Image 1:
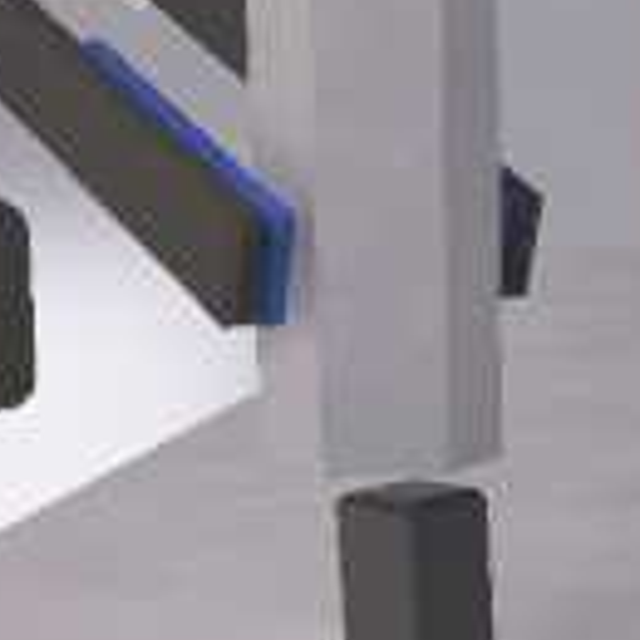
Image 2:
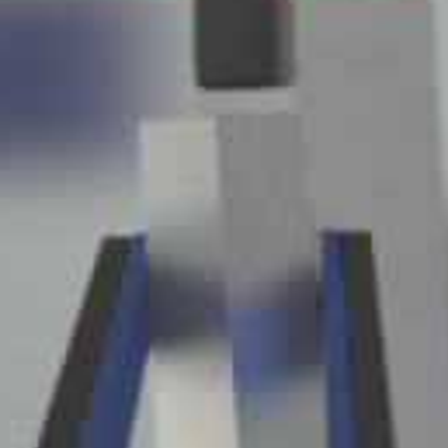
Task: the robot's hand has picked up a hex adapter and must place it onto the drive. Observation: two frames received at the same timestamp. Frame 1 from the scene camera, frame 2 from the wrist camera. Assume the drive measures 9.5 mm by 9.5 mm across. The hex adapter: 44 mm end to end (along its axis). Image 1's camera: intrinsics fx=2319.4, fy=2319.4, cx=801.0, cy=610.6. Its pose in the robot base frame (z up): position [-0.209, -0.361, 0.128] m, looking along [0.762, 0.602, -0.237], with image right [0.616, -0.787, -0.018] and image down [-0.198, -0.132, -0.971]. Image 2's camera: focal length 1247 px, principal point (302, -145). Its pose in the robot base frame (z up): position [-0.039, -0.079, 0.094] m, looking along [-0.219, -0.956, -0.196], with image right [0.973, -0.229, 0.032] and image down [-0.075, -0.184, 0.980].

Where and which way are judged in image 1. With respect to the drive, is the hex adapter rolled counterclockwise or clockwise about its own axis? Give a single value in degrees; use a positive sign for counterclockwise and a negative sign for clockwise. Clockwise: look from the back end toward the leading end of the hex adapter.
-10.4
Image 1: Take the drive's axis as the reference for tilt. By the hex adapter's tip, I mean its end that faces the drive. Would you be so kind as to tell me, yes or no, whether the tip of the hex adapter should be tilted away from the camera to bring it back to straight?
Yes
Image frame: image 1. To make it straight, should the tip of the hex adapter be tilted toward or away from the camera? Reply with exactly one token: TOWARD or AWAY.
AWAY
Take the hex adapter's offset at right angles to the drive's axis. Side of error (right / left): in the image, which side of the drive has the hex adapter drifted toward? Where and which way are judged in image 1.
Left
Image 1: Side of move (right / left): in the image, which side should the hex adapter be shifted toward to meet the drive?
Right
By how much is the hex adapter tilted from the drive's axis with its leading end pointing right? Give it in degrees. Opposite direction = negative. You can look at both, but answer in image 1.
-2.4
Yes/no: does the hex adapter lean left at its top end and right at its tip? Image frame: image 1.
no
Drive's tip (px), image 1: (410, 489)
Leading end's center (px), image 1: (382, 462)
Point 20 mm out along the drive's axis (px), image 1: (396, 253)
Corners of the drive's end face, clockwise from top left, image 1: (344, 492), (413, 477), (476, 486), (407, 501)
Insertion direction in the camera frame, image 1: [0.02, 0.97, 0.24]
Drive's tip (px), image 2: (246, 89)
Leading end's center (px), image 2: (225, 114)
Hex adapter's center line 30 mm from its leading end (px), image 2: (246, 405)
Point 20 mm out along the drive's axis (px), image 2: (250, 278)
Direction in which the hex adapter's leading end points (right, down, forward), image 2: [-0.09, -0.97, 0.21]
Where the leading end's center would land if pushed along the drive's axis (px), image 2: (224, 90)
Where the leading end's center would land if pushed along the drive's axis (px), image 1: (384, 492)
